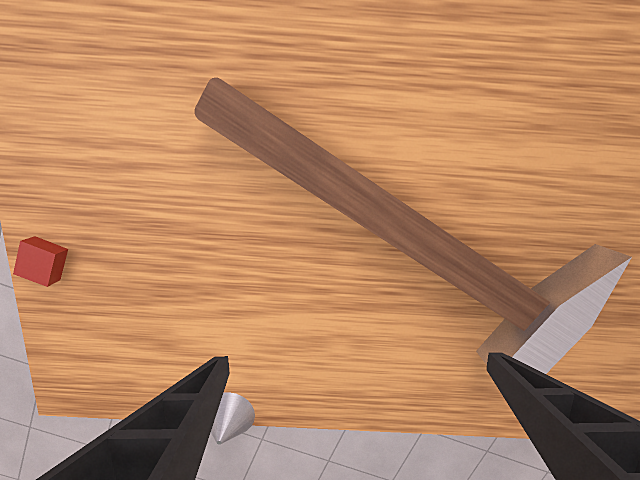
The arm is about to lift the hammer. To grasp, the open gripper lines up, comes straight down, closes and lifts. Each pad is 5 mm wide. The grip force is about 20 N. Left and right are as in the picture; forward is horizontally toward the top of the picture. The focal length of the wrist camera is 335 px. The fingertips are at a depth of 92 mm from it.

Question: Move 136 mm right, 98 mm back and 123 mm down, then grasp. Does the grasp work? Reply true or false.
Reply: false
